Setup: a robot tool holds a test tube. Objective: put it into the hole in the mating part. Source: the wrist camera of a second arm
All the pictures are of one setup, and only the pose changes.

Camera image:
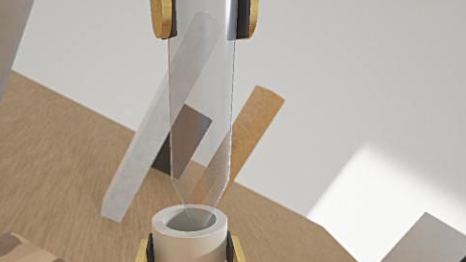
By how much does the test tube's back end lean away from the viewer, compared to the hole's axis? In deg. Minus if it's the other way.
+1
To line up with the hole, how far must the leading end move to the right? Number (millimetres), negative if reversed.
-4.9
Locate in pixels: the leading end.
(199, 224)
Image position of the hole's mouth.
(189, 218)
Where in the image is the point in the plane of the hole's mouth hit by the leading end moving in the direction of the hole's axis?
(199, 225)
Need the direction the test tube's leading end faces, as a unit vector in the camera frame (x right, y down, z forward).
[-0.02, 0.92, 0.39]

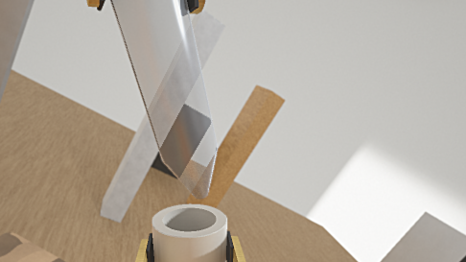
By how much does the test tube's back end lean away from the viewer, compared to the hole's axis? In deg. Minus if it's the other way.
-9
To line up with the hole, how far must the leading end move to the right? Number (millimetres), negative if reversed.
-6.0
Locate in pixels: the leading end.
(201, 195)
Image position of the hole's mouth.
(189, 218)
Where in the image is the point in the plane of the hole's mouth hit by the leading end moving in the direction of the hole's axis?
(201, 217)
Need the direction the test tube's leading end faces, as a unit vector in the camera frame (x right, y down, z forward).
[0.21, 0.82, 0.53]

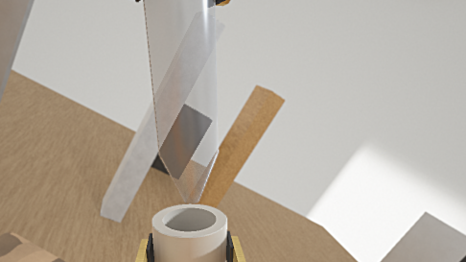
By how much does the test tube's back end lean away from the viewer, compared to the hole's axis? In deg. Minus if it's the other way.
-1
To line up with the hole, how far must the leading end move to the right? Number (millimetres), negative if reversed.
-1.2
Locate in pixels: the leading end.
(191, 201)
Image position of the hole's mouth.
(189, 218)
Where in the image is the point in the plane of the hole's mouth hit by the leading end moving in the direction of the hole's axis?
(192, 224)
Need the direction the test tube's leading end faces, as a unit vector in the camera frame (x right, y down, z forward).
[0.03, 0.91, 0.41]

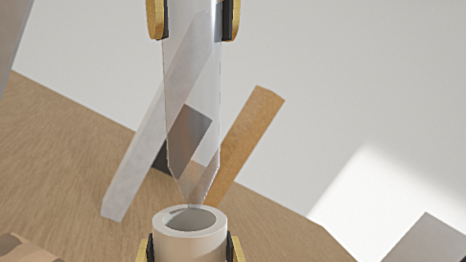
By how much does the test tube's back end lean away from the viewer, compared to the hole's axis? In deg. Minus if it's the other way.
0
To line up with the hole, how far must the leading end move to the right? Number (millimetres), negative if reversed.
-2.7
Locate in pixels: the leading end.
(194, 207)
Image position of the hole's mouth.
(189, 218)
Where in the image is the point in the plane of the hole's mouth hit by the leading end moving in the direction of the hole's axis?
(194, 209)
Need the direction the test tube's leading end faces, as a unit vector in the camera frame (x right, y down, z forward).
[0.00, 0.92, 0.40]

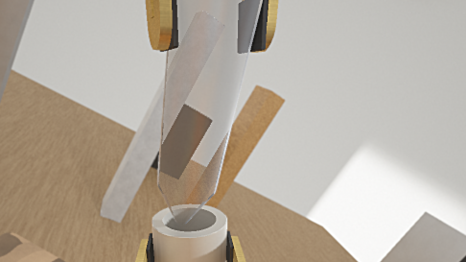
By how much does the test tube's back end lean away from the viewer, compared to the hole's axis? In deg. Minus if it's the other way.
-21
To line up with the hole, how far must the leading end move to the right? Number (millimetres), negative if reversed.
+4.1
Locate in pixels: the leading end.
(181, 219)
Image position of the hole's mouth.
(189, 218)
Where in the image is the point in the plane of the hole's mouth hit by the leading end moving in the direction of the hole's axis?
(181, 222)
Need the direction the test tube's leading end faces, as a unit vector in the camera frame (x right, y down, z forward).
[-0.17, 0.72, 0.67]

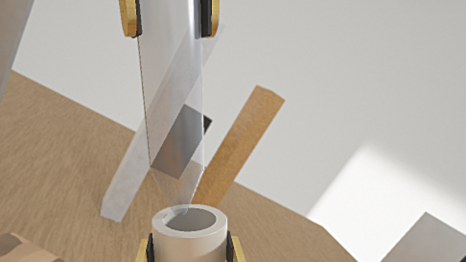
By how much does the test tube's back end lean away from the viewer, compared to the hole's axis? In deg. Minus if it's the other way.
0
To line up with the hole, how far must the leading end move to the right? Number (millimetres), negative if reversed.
+4.7
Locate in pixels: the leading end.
(179, 212)
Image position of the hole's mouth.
(189, 218)
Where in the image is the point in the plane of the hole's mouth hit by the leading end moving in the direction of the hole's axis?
(180, 215)
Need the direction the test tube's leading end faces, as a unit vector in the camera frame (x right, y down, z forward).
[0.02, 0.92, 0.40]

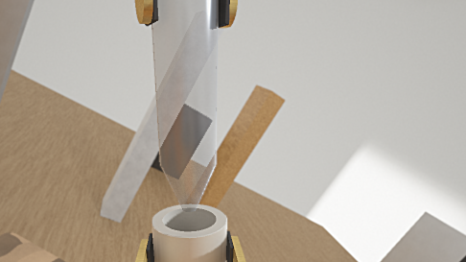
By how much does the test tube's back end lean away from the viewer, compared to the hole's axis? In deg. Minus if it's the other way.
0
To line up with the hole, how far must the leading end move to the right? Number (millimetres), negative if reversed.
0.0
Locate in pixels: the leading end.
(189, 209)
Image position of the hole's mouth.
(189, 218)
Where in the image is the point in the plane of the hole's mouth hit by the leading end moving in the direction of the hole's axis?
(189, 218)
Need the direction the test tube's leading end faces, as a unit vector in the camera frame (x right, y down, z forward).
[0.00, 0.92, 0.40]

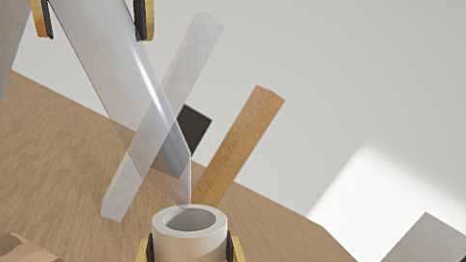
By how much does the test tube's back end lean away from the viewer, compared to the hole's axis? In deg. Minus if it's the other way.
-2
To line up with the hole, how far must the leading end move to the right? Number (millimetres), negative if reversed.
+2.1
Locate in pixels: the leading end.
(185, 205)
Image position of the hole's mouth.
(189, 218)
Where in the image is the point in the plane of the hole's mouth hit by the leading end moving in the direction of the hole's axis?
(185, 215)
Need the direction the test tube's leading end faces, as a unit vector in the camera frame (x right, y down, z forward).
[0.36, 0.83, 0.43]
